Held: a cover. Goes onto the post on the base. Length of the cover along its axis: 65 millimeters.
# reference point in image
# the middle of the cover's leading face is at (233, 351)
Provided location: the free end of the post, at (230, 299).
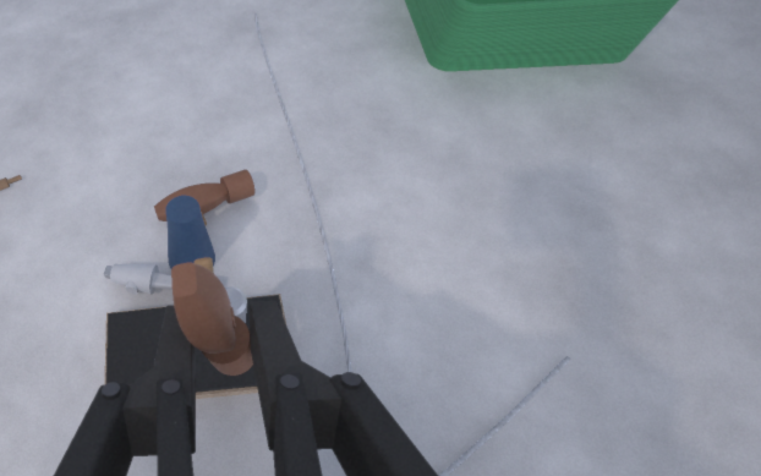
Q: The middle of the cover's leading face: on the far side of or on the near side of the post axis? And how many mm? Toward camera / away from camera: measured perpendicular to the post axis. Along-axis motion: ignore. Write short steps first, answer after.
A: Lower end at (233, 351), post at (230, 299)
Gap along the axis ≈ 4.5 mm
Pushed straight on, it lands at (233, 355)
Its miss has a component of 55.5 px to the near side
Scale that way ≈ 2.33 px/mm
Offset = 55.5 / 2.33 = 23.8 mm
Answer: 23.8 mm to the near side

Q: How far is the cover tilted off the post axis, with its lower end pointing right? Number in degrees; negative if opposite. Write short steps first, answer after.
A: Lower end at (233, 351)
50 mm back along its center line: (199, 301)
If it were straight, that would be at (232, 299)
The difference has a component of 33.9 px left
At about 3.58 px/mm, that's 33.9 / 3.58 = 9.5 mm
Its tail end leans asin(9.5 / 50) = 11° that way, so its lower end points right
Answer: +11

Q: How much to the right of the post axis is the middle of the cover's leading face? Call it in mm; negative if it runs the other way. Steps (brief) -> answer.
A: Lower end at (233, 351), post at (230, 299)
Gap along the axis ≈ 4.5 mm
Pushed straight on, it lands at (233, 355)
Its miss has a component of 1.8 px right
Scale that way ≈ 2.46 px/mm
Offset = 1.8 / 2.46 = 0.7 mm
Answer: +0.7

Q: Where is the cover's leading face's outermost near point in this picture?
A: (233, 375)

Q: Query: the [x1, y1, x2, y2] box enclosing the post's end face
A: [218, 288, 243, 311]

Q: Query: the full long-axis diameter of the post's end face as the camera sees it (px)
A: 25

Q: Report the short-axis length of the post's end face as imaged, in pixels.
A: 23

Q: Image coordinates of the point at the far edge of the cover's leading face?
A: (232, 329)

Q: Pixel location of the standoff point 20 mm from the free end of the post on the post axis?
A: (230, 278)

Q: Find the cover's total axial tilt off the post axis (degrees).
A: 11
